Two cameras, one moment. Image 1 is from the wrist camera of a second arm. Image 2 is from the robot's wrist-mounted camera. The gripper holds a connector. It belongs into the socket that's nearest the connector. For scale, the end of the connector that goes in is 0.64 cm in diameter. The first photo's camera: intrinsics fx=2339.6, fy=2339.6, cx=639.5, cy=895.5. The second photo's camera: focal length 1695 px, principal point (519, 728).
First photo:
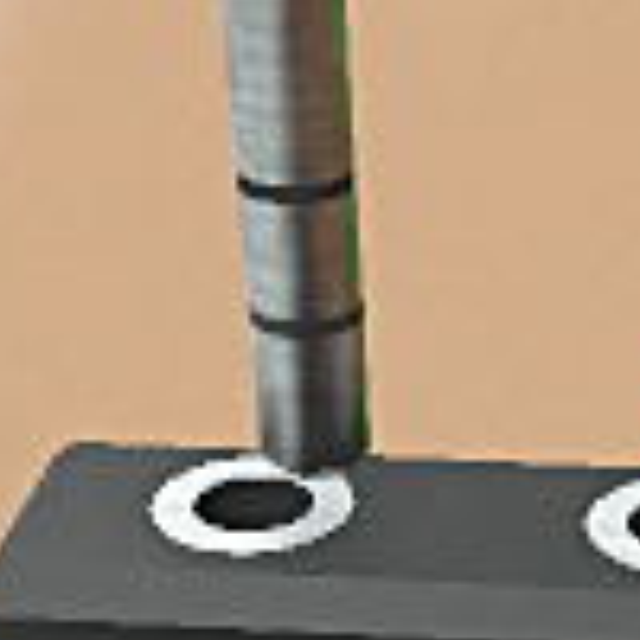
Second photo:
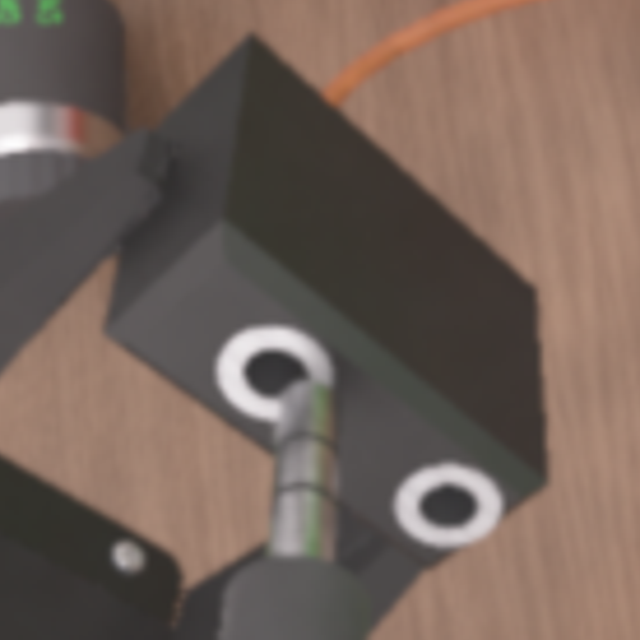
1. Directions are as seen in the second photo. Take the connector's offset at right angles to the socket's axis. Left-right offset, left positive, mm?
-3.8 mm
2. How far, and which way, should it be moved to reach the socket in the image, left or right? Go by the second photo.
3.8 mm left
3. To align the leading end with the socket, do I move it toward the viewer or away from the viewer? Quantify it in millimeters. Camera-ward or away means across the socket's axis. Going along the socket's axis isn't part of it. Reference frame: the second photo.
1.1 mm toward
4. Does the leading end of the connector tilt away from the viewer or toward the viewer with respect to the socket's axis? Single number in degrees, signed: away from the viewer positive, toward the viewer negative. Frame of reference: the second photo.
0
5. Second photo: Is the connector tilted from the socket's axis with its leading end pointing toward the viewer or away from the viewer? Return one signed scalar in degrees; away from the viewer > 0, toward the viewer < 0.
0
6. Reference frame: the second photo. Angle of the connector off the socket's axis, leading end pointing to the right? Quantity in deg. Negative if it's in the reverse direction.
-1
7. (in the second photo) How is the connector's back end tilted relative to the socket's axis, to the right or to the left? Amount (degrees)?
1 deg right
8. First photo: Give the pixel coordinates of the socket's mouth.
(253, 504)
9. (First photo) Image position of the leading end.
(317, 462)
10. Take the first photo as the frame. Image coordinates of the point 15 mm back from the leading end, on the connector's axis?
(298, 210)
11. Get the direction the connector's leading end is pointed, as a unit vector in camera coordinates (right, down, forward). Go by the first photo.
[-0.02, 0.80, 0.60]
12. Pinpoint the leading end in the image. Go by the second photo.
(310, 400)
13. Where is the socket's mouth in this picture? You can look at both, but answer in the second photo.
(275, 374)
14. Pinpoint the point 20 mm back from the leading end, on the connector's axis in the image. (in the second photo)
(302, 532)
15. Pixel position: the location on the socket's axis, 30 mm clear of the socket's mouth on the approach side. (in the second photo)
(254, 577)
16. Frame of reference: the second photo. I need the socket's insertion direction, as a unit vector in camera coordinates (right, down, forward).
[-0.03, -0.76, 0.65]
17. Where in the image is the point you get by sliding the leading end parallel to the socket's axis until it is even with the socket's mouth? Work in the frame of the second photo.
(311, 387)
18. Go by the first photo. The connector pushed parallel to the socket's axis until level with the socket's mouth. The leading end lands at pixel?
(319, 495)
